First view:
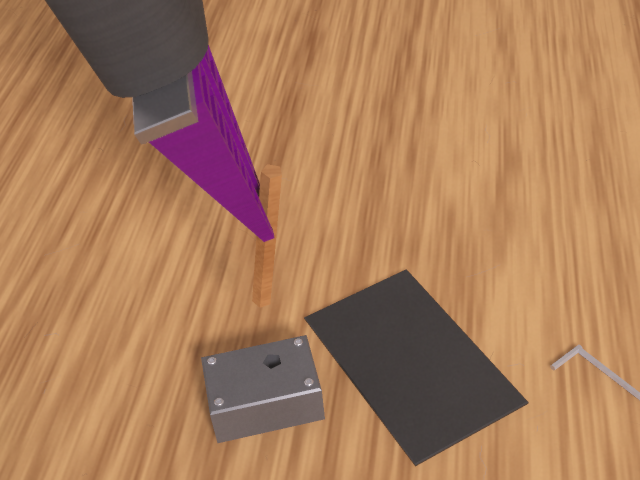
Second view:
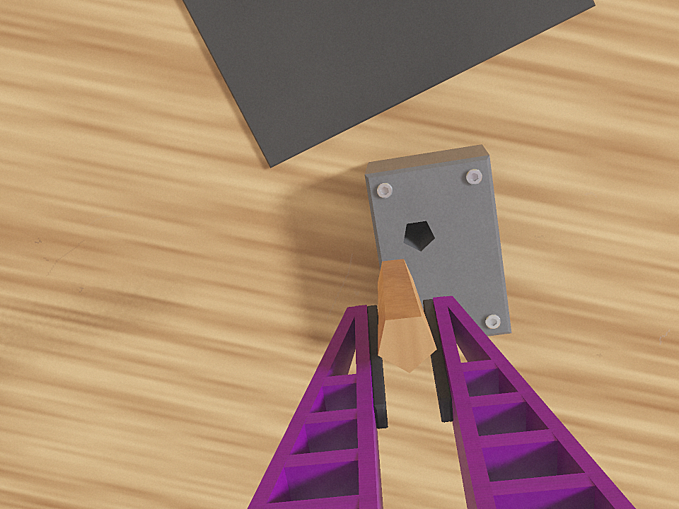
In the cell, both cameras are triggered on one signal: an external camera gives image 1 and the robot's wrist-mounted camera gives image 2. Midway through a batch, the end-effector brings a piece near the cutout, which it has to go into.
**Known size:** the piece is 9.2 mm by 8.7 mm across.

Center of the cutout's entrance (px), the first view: (272, 361)
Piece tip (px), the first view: (261, 300)
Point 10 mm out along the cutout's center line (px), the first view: (270, 349)
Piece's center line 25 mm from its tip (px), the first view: (264, 266)
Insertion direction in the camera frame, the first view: [0.07, 0.72, 0.70]
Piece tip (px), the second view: (394, 274)
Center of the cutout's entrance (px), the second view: (418, 235)
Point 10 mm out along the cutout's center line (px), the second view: (418, 243)
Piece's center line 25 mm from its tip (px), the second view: (396, 288)
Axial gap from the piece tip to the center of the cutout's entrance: 40.2 mm
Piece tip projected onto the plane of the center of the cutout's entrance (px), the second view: (396, 238)
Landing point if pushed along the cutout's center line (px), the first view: (270, 351)
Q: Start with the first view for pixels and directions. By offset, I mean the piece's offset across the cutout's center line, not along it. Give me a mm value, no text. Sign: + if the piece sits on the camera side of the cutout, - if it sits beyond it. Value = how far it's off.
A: -6.8
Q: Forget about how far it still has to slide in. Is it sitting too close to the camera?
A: No
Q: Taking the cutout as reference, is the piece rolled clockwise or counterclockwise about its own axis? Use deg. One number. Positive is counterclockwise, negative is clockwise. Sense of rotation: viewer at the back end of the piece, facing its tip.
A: -2.4
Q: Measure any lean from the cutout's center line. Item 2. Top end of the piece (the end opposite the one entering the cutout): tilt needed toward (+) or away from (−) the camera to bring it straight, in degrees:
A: -3.1°
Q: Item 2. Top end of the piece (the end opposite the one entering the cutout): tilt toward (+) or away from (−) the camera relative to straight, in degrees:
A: 3.1°
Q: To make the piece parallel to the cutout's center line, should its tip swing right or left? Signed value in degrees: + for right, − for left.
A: +9.1
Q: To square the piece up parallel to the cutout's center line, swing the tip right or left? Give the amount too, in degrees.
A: 9.1° right
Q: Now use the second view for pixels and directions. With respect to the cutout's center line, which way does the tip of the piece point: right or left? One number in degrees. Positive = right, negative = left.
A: -1.9
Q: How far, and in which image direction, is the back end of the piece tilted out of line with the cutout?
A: 1.9° to the right
